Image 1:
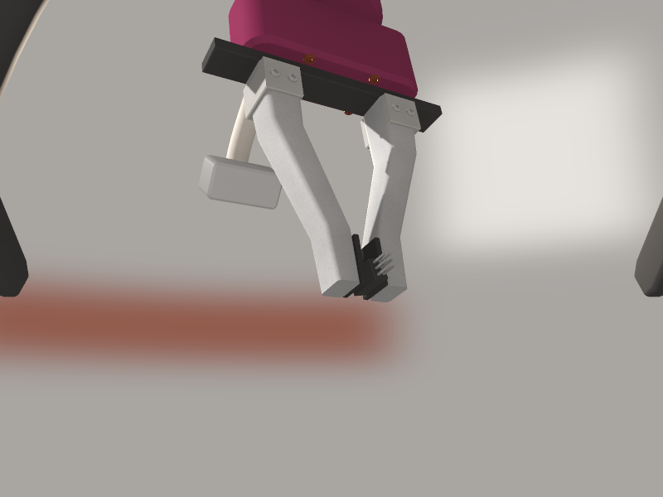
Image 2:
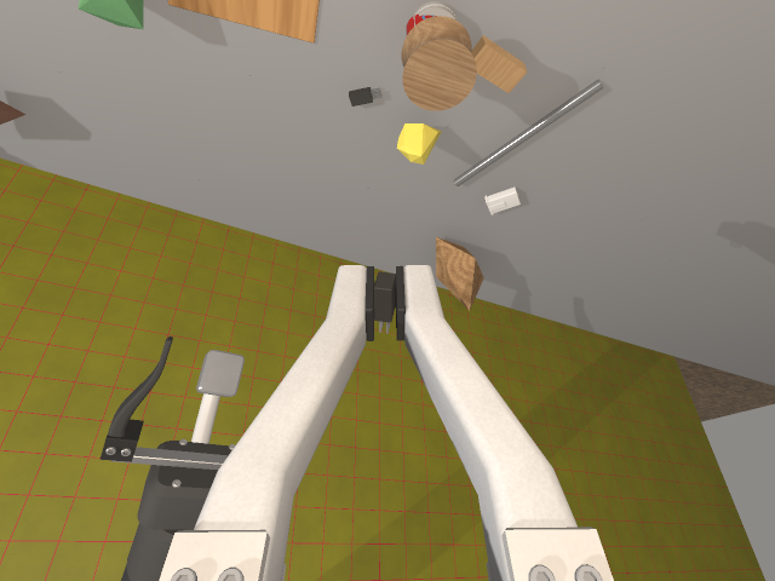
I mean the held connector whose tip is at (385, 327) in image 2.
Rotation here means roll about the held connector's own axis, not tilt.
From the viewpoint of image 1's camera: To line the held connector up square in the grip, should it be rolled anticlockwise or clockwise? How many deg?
clockwise, 10 deg
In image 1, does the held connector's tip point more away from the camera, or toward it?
toward
